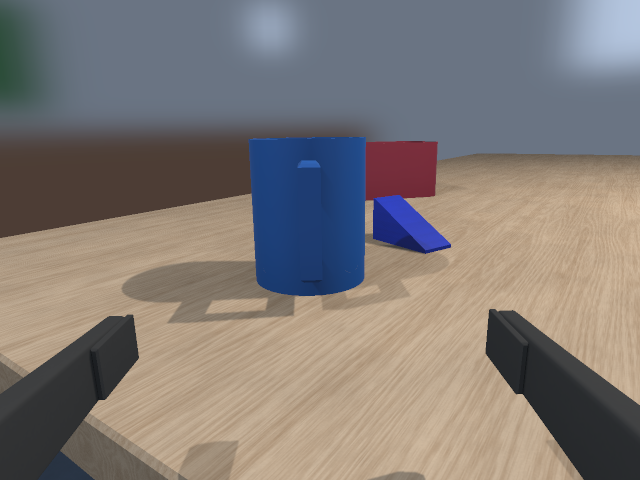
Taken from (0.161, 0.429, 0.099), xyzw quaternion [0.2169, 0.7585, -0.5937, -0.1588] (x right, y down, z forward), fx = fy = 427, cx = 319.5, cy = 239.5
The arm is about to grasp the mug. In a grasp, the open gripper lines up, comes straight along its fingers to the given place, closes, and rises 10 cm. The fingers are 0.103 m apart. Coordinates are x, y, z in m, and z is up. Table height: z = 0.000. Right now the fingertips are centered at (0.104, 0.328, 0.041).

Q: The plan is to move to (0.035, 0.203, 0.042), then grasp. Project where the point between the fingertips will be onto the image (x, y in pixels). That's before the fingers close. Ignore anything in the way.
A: (306, 226)

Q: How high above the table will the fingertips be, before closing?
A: 0.042 m

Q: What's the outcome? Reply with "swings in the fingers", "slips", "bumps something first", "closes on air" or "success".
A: success
